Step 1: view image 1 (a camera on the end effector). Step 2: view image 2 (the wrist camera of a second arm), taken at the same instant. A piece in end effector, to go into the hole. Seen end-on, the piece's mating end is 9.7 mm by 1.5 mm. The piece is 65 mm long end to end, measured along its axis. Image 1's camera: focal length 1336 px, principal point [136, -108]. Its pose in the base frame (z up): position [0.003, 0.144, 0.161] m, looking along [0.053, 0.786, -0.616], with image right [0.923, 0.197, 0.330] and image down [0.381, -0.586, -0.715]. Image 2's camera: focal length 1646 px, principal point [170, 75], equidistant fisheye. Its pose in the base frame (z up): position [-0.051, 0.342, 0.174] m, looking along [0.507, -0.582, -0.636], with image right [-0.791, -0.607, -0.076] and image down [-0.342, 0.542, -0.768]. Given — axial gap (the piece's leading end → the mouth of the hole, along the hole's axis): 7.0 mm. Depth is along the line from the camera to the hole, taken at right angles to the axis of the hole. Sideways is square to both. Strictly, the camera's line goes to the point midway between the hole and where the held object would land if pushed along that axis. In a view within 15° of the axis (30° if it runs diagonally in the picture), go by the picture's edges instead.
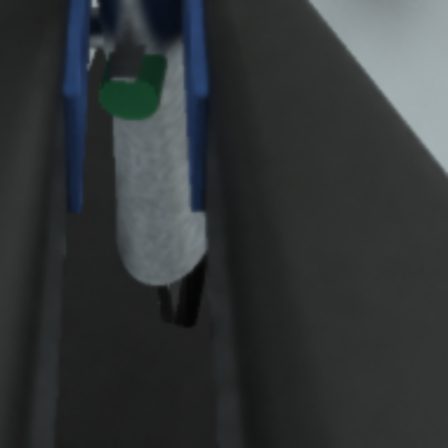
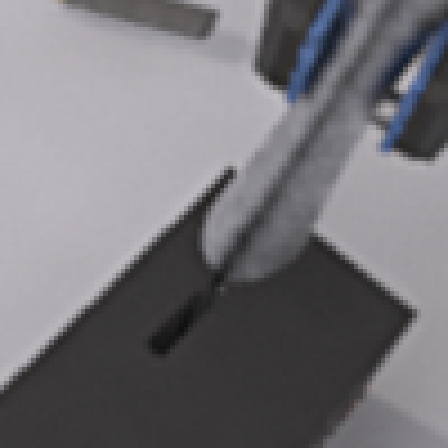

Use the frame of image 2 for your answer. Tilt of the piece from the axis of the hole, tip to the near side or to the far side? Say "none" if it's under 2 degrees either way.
none
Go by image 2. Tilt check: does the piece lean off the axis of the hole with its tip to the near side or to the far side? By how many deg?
far side, 1 degree
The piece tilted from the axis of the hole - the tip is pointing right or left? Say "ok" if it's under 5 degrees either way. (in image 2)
ok
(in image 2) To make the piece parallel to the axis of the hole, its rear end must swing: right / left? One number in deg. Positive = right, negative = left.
-4
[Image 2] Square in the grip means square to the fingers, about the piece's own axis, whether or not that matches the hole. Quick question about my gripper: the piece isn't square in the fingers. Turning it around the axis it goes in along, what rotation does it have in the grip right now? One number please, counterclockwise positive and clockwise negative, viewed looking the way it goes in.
-9°
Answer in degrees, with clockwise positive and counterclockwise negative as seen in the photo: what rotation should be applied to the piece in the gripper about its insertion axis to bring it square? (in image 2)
-9°
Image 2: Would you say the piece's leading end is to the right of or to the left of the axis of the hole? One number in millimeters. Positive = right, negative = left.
3
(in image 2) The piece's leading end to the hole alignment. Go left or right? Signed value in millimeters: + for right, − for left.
-3
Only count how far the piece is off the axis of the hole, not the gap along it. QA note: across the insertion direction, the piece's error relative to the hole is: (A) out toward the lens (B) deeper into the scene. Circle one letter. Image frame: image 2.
B
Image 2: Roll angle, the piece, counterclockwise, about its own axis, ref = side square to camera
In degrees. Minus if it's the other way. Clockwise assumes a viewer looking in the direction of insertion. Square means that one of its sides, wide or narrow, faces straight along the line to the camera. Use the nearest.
-7
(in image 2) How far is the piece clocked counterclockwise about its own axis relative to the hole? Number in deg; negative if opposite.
2
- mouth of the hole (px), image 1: [191, 289]
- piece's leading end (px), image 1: [173, 289]
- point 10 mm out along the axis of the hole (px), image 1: [191, 236]
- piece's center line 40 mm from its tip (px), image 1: [144, 31]
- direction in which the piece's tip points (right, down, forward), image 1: [0.09, 0.81, 0.58]
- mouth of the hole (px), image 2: [180, 322]
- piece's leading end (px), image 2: [230, 270]
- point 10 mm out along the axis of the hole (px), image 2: [199, 281]
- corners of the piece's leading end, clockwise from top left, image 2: [247, 242], [256, 249], [212, 299], [203, 292]
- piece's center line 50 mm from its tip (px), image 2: [388, 22]
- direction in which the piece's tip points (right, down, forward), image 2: [-0.27, 0.55, 0.79]
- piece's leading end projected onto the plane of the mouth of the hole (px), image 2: [215, 299]
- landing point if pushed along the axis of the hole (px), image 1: [174, 326]
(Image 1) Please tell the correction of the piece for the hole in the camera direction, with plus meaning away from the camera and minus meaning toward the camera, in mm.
+5 mm
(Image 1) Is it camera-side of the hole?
Yes.
